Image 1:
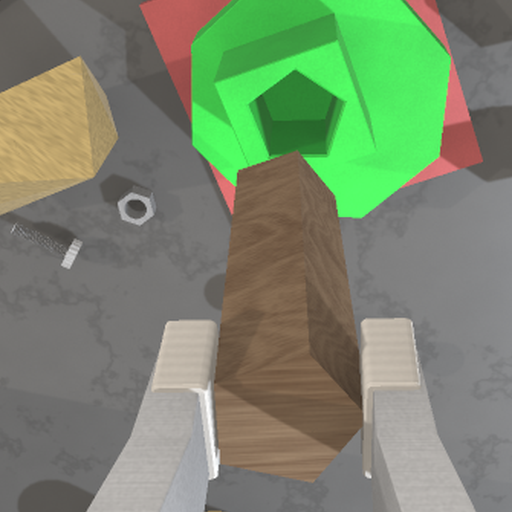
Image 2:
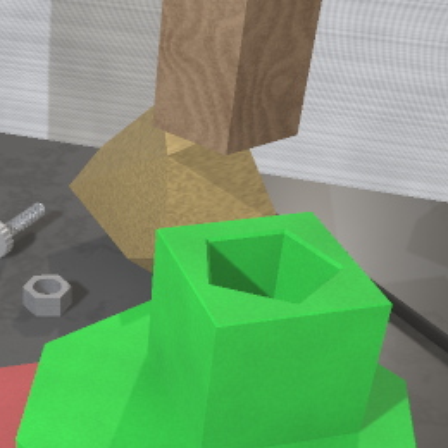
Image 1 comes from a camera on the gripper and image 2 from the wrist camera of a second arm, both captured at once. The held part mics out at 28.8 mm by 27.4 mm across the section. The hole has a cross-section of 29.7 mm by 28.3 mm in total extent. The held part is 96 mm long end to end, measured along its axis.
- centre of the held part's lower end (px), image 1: [282, 197]
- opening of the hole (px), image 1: [296, 118]
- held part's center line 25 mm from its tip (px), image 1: [282, 238]
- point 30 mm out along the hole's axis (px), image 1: [295, 155]
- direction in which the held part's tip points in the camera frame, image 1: [-0.05, -0.39, 0.92]
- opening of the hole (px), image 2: [268, 263]
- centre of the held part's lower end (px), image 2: [224, 120]
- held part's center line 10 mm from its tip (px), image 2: [230, 72]
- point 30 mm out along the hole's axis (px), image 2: [289, 133]
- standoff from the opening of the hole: 30.4 mm
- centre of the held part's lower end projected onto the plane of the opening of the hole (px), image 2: [209, 250]
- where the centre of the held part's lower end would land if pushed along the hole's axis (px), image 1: [285, 156]

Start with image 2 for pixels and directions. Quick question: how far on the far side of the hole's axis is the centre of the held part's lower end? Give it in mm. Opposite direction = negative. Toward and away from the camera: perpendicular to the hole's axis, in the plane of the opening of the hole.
2.6

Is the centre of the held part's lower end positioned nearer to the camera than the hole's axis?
no

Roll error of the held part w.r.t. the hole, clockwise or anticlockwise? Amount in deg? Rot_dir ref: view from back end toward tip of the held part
19° clockwise

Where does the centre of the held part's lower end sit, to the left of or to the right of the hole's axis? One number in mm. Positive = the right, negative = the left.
-13.2

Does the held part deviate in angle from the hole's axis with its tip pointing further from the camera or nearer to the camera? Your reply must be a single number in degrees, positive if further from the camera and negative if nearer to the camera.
2

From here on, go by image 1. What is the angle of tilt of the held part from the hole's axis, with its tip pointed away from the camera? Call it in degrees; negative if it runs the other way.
1

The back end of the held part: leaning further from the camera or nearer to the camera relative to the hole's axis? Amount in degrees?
1° nearer
